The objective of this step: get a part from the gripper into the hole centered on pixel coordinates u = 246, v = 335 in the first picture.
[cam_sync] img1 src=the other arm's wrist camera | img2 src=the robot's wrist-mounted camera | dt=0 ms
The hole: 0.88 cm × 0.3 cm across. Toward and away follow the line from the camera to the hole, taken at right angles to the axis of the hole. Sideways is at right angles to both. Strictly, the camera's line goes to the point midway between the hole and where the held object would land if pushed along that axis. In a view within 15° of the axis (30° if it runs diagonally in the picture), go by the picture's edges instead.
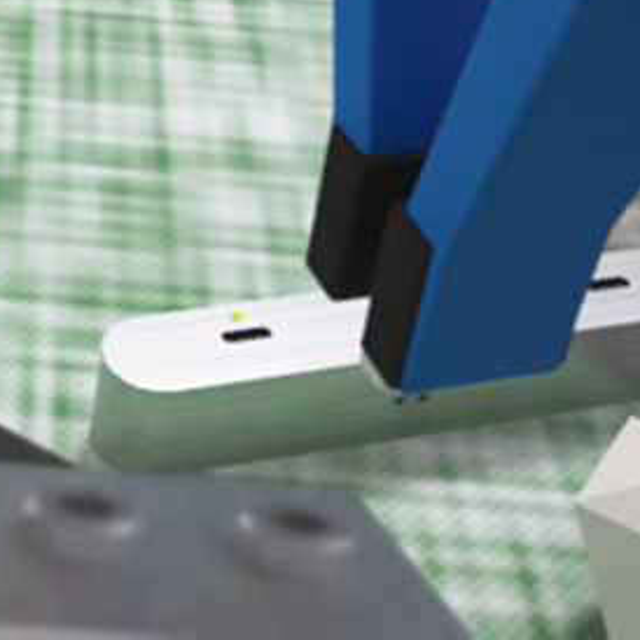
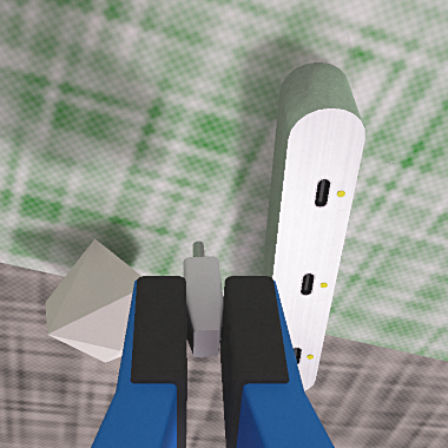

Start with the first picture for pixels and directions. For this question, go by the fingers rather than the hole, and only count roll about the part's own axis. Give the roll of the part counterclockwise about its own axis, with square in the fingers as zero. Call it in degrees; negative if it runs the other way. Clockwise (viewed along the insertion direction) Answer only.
0
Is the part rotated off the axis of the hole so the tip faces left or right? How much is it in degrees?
Right, 1°
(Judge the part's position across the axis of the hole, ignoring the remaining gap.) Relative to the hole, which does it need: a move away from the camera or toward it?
away
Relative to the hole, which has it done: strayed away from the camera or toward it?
toward
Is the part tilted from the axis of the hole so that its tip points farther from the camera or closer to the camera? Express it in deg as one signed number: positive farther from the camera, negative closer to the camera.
-4
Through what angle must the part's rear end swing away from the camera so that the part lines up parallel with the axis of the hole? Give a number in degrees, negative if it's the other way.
-4
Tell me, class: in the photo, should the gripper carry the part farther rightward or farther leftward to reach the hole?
It should carry it farther leftward.
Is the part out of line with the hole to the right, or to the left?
right
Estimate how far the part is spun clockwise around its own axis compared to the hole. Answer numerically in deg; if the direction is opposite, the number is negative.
1
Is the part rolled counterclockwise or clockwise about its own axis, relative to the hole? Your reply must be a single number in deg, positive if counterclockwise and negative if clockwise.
-1
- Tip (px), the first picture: (402, 411)
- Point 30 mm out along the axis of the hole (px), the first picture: (279, 183)
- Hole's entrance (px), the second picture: (322, 193)
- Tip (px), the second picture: (197, 252)
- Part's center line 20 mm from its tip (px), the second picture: (204, 323)
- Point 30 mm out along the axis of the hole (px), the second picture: (345, 294)
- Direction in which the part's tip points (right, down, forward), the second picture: [-0.05, -0.65, 0.76]
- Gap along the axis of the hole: 9.9 mm
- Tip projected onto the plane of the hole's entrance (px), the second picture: (197, 222)
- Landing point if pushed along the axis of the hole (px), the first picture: (388, 460)
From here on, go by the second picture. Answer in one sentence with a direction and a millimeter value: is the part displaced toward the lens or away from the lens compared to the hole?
It is displaced 5.4 mm away from the lens.
